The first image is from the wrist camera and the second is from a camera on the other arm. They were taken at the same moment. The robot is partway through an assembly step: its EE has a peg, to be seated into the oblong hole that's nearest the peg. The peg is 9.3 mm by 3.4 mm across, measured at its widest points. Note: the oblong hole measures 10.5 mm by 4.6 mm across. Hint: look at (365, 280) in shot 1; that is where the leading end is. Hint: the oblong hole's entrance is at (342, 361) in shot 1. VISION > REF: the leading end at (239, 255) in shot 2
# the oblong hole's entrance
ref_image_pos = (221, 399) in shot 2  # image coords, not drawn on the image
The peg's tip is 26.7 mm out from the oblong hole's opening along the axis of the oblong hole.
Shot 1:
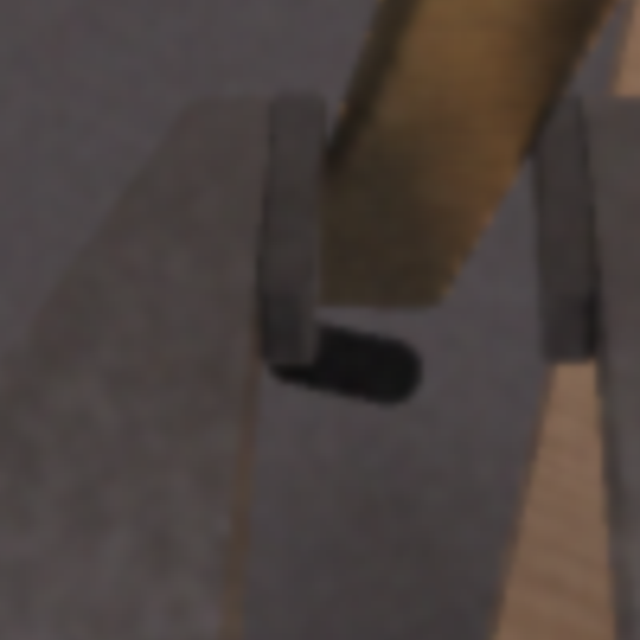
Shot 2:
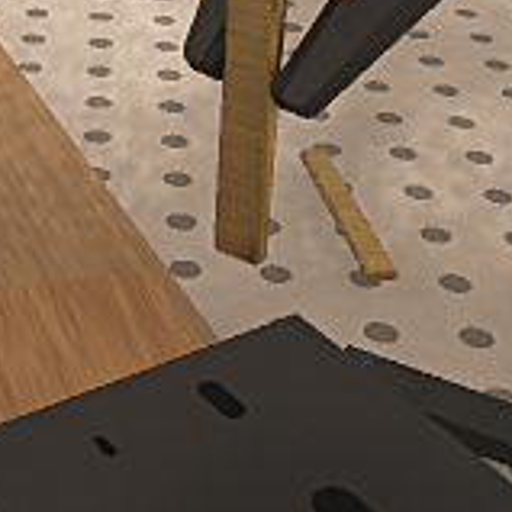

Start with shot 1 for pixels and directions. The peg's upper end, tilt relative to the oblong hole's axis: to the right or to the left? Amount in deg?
right, 7°
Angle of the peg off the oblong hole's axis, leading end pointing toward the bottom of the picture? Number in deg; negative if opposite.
-2
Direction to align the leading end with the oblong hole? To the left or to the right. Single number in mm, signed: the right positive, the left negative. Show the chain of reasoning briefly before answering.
Leading end at (365, 280), oblong hole at (342, 361)
Gap along the axis ≈ 26.7 mm
Pushed straight in, it lands at (373, 388)
Its miss has a component of 31.4 px to the right
Scale that way ≈ 15.64 px/mm
Offset = 31.4 / 15.64 = 2.0 mm
So: -2.0
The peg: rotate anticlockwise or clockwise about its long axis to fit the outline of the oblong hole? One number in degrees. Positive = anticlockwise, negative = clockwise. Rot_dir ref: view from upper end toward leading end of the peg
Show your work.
Across its leading end, its midline runs from (292, 278) to (439, 283)
Matched to the oblong hole, that would run from (294, 262) to (437, 298)
So it's rolled about 13° anticlockwise
So: -13
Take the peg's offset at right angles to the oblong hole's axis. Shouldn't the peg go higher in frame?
Yes
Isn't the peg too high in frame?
No
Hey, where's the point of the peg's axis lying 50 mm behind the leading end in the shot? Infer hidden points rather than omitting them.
(490, 14)
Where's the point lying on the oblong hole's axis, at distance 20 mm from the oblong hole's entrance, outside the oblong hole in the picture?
(333, 281)
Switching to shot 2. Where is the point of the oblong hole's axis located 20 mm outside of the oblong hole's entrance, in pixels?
(236, 301)
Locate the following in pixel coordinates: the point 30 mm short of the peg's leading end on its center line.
(252, 65)
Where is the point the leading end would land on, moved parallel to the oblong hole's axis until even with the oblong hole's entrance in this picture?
(219, 388)
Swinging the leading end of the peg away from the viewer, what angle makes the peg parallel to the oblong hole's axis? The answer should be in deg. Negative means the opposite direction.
6
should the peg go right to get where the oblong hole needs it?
yes
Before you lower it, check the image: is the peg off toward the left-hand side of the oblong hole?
Yes
